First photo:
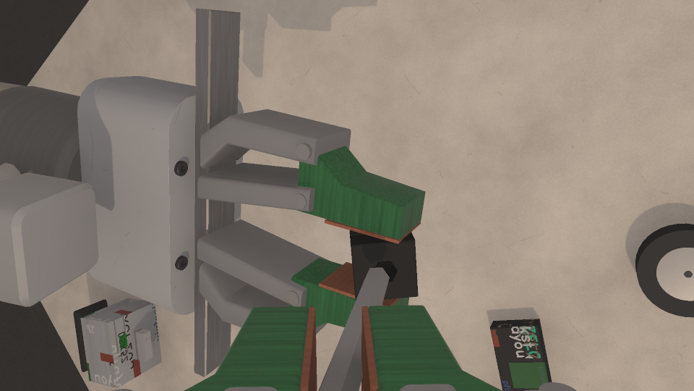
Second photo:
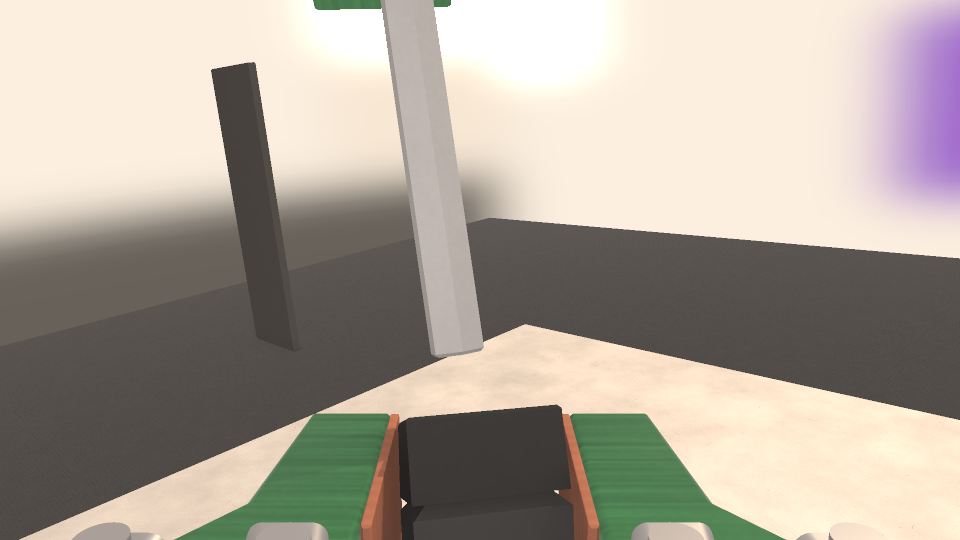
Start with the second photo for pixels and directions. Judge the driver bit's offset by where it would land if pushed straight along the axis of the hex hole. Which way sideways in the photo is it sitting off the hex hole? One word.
left

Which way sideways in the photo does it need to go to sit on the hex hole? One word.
right

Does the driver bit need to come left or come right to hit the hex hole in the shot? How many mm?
Right, 1 mm

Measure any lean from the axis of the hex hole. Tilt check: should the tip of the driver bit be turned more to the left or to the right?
left

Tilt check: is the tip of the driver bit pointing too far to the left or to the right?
right

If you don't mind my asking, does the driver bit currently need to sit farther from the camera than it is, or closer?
farther

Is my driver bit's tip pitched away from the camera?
Yes.

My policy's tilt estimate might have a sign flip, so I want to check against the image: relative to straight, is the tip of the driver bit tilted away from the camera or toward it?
The tip is tilted away from the camera.

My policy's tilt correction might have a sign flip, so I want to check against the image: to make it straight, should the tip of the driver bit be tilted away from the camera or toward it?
The tip should be tilted toward the camera.
